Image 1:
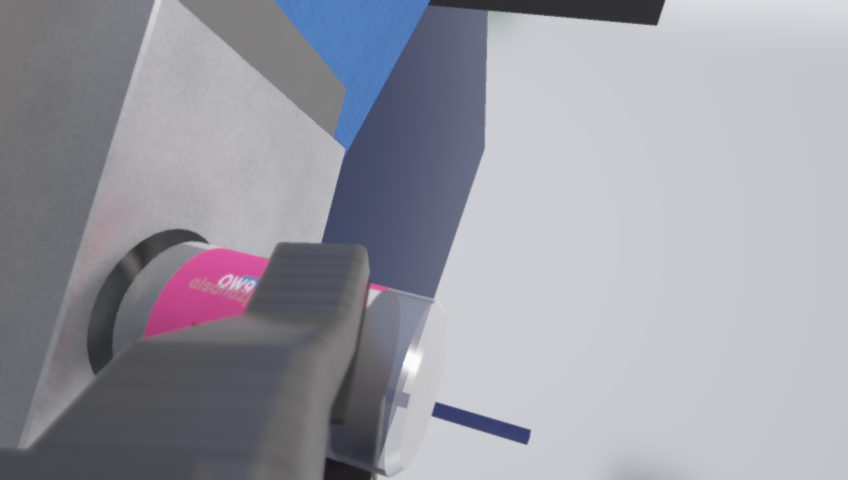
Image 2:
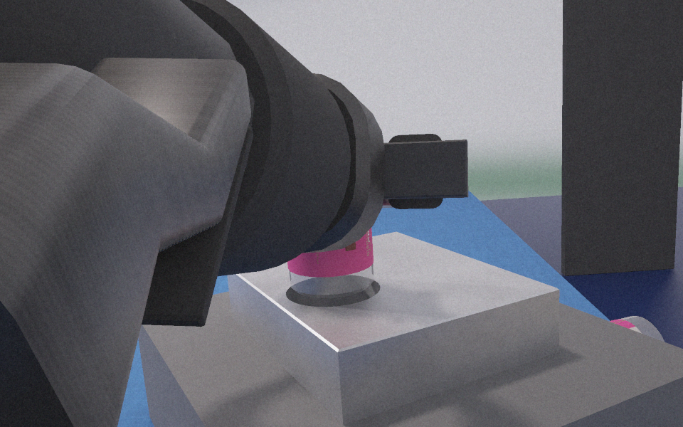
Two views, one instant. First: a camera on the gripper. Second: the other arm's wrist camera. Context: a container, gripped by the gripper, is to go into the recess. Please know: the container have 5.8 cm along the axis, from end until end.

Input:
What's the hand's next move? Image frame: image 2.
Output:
It's lined up and straight, so guide it straight in.

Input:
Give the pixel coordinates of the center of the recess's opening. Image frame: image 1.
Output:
[165, 311]

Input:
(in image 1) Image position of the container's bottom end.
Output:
[171, 313]

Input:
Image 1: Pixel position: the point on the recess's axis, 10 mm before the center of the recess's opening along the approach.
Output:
[204, 322]

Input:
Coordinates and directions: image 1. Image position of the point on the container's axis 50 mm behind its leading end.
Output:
[389, 377]

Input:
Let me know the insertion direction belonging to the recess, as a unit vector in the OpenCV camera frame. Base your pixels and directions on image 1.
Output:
[-0.95, -0.20, 0.24]

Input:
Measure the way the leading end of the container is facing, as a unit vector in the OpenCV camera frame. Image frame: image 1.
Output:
[-0.95, -0.20, 0.24]

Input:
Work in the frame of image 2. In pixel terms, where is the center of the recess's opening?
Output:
[333, 289]

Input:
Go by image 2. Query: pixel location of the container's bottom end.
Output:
[332, 285]

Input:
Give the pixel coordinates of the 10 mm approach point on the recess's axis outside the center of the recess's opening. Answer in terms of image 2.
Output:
[331, 264]

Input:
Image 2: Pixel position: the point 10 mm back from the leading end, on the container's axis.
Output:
[330, 260]

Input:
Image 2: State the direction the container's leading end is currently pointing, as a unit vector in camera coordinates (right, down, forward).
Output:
[0.07, 0.97, 0.22]

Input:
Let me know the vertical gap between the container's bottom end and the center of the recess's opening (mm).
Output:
2 mm

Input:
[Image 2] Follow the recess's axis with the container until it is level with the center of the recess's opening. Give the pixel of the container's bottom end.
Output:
[332, 289]

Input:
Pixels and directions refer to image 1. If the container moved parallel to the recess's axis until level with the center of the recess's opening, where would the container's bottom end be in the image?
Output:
[164, 311]
